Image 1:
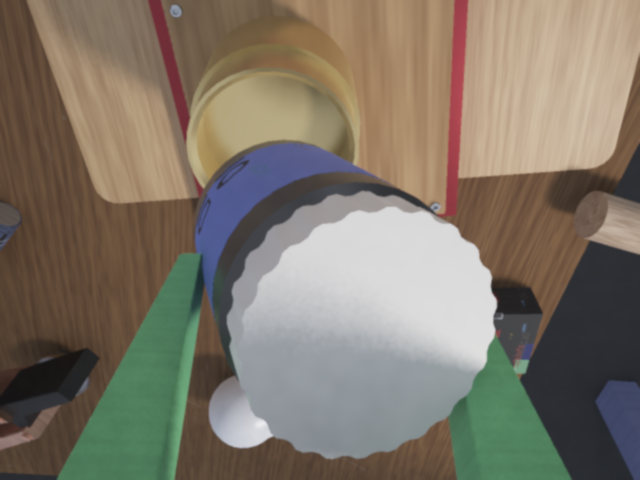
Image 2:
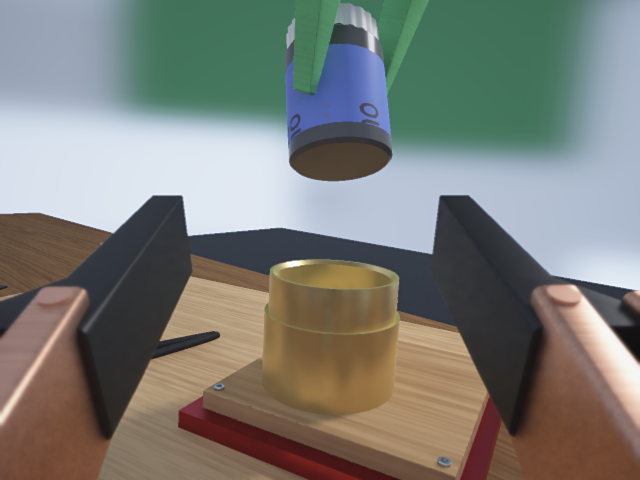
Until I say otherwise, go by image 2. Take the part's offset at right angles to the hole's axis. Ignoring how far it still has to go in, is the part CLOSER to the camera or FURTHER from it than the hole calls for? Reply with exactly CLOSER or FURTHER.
FURTHER
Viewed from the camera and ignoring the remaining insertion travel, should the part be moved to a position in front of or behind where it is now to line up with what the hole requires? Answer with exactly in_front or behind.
in_front
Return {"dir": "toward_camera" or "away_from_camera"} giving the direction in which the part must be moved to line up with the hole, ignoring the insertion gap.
{"dir": "toward_camera"}
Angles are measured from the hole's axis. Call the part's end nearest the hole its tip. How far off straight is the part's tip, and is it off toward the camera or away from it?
23°, toward the camera
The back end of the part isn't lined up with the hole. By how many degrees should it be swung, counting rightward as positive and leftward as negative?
+7°
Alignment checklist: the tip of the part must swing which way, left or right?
left
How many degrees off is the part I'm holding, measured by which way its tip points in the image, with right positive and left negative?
7°
